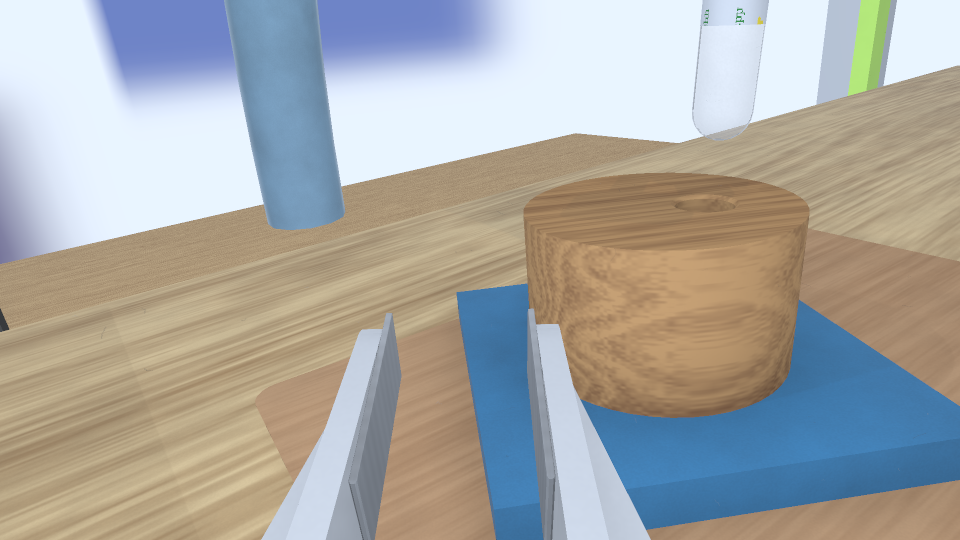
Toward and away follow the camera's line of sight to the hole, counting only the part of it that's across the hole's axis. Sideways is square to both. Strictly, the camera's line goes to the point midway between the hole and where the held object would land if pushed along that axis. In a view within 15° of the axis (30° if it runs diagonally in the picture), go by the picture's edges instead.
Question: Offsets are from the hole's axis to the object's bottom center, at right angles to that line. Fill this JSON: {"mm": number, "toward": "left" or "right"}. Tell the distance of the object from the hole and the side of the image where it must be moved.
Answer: {"mm": 3.7, "toward": "left"}

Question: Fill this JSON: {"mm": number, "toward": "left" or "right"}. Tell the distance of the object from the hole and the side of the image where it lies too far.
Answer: {"mm": 3.7, "toward": "right"}

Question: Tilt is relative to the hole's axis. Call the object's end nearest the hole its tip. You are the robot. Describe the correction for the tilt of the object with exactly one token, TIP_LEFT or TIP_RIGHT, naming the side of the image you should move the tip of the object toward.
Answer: TIP_RIGHT
